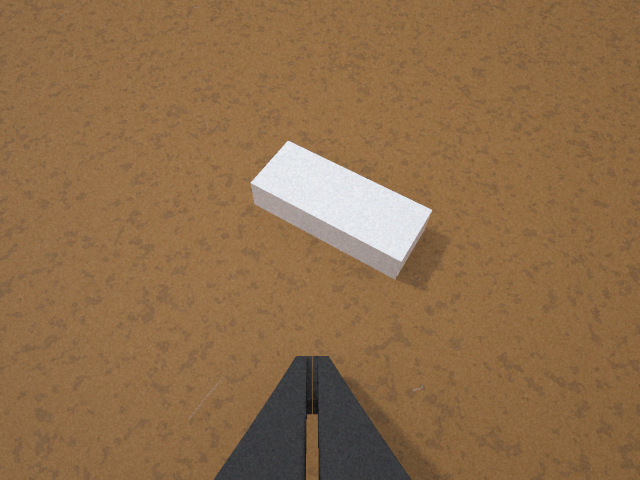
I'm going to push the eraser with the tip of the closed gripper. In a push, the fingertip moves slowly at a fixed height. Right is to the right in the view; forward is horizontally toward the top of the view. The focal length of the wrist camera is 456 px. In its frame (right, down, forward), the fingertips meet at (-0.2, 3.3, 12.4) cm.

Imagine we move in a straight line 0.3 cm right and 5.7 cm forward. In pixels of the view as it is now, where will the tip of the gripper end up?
(322, 194)

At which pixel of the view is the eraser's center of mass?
(339, 207)

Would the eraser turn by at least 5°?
Yes.

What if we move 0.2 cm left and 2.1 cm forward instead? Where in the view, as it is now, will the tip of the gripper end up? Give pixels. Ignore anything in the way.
(307, 291)

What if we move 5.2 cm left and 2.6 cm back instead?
(96, 468)
